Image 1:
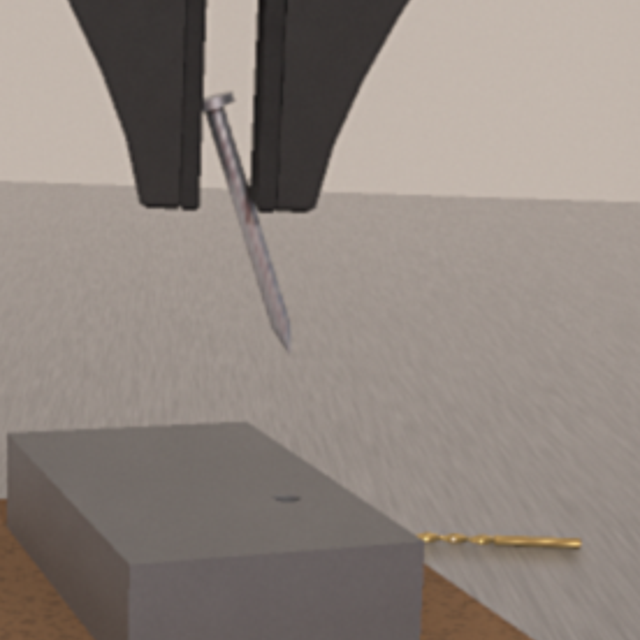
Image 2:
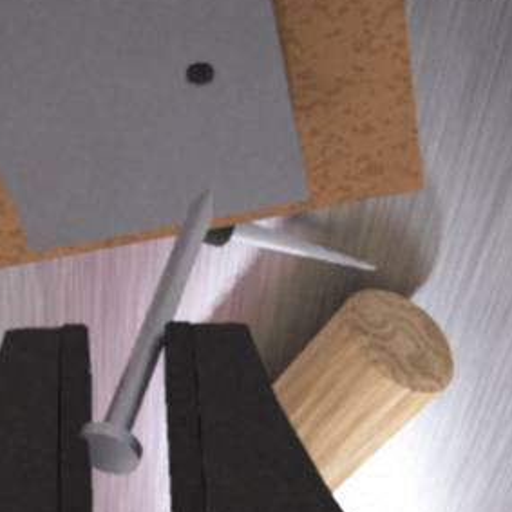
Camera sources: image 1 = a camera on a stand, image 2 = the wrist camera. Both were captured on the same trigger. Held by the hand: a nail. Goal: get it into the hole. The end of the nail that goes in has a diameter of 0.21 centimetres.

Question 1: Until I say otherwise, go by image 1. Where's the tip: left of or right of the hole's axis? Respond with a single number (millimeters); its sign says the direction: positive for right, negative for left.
0
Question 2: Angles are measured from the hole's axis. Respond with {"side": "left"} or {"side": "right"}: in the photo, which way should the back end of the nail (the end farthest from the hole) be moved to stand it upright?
{"side": "right"}
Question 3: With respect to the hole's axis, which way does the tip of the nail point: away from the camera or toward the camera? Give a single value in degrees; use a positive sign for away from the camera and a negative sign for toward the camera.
3
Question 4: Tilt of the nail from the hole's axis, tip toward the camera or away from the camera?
away
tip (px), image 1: x=289, y=352
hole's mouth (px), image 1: x=286, y=498
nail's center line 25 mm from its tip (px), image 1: x=219, y=125
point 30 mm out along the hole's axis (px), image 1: x=295, y=220
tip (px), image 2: x=209, y=188
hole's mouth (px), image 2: x=200, y=74
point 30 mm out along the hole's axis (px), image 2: x=225, y=313
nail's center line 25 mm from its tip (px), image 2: x=119, y=420
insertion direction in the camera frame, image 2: [-0.01, -0.69, 0.72]
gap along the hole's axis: 16 mm
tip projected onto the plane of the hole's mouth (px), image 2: x=197, y=74
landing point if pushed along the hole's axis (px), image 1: x=284, y=498
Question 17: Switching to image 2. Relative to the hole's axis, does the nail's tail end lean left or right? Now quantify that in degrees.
left, 19°
